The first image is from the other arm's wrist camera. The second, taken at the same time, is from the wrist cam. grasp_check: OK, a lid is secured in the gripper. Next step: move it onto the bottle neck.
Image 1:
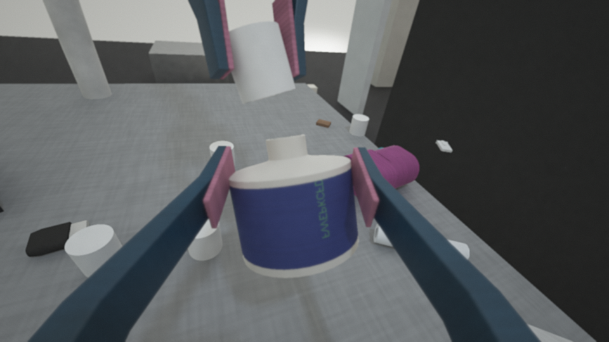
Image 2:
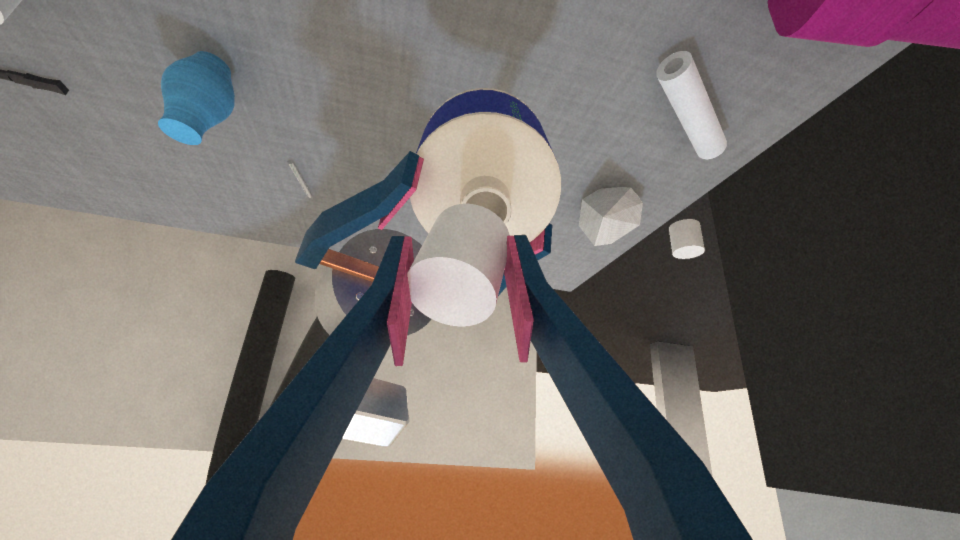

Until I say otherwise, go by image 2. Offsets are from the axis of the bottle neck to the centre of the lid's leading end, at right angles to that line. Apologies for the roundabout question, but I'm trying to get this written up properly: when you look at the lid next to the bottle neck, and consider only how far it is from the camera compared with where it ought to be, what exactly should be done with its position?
Move it farther from the camera
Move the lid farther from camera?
Yes
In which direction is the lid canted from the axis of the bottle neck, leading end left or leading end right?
Right
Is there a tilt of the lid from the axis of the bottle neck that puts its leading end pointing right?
Yes
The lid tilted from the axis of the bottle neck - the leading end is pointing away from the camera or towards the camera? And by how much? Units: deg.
Towards, 3.5 deg
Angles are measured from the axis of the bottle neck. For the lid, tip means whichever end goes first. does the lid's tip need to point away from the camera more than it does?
yes
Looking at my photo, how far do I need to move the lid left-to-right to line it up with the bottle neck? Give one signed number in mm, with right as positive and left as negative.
+5.2 mm
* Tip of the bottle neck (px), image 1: (285, 137)
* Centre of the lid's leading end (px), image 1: (269, 96)
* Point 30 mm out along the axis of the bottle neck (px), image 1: (276, 77)
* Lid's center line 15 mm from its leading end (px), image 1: (259, 64)
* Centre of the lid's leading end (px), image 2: (471, 237)
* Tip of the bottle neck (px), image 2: (485, 211)
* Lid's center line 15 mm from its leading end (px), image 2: (461, 264)
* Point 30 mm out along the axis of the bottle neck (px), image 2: (486, 254)
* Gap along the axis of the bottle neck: 20.9 mm
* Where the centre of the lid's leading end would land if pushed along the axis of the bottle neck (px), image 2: (472, 209)
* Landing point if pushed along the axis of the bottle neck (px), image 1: (275, 138)
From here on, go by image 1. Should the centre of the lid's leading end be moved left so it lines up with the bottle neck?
No
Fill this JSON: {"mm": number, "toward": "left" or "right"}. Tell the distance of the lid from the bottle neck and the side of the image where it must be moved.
{"mm": 5.0, "toward": "right"}
